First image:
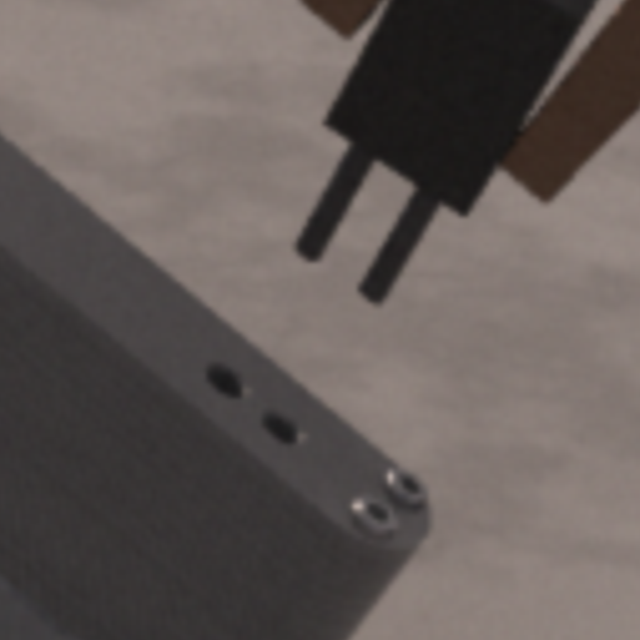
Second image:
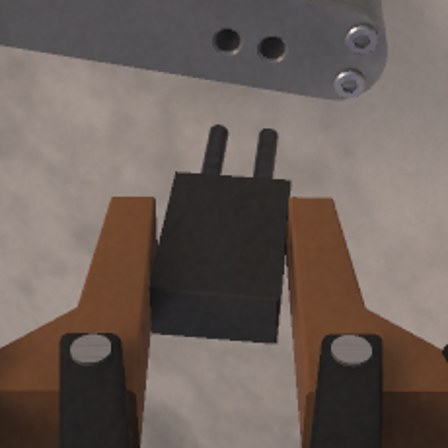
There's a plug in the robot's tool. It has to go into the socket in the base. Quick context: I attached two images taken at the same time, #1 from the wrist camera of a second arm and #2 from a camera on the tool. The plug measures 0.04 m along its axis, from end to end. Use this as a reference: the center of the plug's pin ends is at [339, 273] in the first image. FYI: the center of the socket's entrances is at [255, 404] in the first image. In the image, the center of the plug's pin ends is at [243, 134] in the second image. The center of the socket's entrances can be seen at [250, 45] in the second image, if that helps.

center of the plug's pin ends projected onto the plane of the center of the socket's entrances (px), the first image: [243, 418]
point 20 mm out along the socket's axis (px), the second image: [245, 107]
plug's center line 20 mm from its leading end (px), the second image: [230, 216]
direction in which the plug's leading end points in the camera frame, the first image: [-0.48, 0.60, 0.63]

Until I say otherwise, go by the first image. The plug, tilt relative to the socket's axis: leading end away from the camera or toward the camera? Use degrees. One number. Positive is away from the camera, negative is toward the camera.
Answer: 3

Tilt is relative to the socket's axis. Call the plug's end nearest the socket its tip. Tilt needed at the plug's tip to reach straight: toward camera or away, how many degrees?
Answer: Toward, 3°
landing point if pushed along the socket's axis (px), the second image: [248, 65]

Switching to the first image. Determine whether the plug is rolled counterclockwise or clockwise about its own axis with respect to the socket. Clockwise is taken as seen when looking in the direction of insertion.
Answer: counterclockwise

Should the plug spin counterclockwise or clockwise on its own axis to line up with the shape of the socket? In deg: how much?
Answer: 9° clockwise

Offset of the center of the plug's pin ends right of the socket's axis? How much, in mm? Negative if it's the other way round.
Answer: -0.2

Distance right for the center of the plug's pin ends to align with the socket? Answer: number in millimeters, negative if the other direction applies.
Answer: 0.2
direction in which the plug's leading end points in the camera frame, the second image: [0.11, -0.66, 0.74]
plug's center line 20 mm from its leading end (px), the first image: [424, 123]
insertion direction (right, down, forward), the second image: [0.05, -0.63, 0.78]

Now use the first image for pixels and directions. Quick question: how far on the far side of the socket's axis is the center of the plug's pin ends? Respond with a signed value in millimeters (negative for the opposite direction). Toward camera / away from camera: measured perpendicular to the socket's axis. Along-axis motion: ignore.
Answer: -4.0

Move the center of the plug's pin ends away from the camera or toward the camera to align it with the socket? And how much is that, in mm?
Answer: 4.0 mm away
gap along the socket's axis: 21.8 mm
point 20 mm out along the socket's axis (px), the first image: [342, 272]

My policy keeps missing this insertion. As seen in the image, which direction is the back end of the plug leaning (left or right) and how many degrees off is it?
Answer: Left, 3 degrees

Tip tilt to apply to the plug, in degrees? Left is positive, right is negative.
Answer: +3°

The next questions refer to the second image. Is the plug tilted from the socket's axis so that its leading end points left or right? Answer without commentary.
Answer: right

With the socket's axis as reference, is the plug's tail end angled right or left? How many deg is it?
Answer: 3° left
